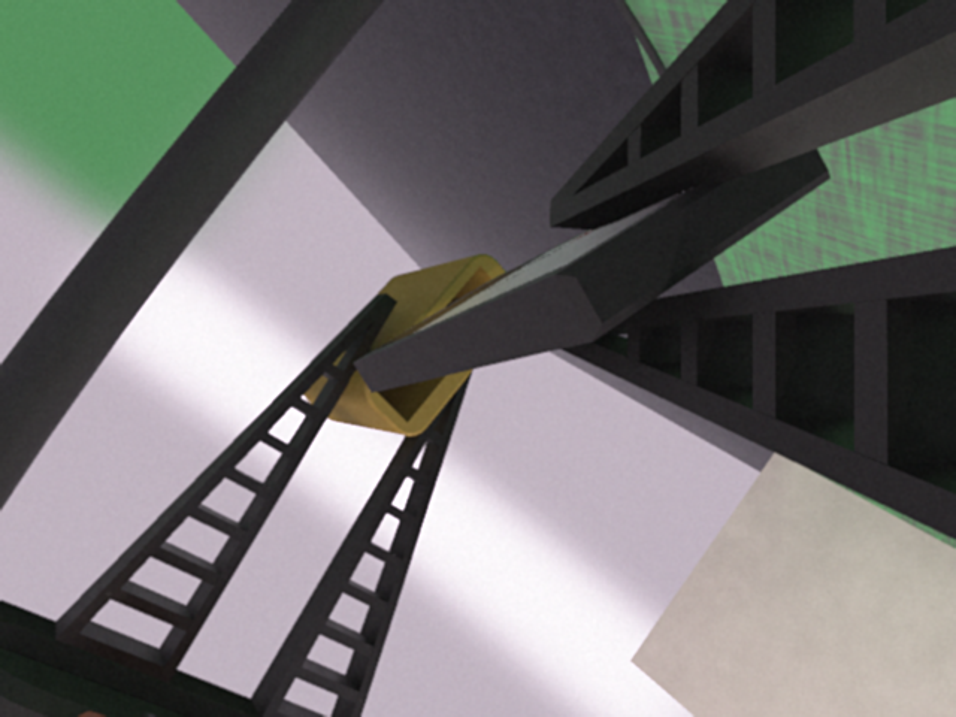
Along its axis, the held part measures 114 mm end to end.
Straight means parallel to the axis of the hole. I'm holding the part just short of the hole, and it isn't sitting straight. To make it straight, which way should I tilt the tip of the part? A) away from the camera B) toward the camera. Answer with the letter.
B
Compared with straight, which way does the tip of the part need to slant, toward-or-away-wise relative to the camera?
Toward the camera
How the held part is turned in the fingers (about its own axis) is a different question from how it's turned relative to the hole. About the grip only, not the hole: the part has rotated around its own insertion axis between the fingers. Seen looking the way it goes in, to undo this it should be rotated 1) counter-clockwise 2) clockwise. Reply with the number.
2
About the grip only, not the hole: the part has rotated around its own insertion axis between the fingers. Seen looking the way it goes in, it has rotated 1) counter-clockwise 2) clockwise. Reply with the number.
1
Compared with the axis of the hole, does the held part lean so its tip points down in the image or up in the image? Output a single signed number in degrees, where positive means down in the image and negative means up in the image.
+6
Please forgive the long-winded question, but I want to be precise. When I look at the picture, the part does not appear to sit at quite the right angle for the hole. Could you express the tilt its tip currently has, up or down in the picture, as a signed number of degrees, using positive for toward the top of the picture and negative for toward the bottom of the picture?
-6°
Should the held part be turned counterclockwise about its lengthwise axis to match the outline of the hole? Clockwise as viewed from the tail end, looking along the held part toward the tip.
yes
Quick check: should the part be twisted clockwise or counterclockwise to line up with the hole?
counterclockwise
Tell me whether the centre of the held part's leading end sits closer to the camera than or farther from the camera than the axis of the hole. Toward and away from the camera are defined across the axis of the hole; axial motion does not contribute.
closer
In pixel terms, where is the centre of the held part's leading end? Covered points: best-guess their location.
[432, 334]
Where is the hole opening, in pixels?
[445, 342]
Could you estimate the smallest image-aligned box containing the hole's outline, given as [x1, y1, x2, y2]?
[374, 265, 508, 422]
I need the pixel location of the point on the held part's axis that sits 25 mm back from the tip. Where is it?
[465, 320]
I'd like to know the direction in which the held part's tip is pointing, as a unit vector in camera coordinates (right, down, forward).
[-0.37, 0.10, 0.92]
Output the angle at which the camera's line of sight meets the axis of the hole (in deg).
28
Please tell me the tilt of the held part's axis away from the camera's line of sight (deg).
20
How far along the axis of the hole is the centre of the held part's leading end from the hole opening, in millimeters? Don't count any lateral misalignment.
15.8 mm
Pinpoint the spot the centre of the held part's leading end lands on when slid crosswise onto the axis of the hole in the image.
[472, 340]
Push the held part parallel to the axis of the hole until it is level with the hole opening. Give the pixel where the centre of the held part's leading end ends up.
[407, 336]
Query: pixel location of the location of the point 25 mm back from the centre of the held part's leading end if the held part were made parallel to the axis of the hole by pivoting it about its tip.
[480, 330]
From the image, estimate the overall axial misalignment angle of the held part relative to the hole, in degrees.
10
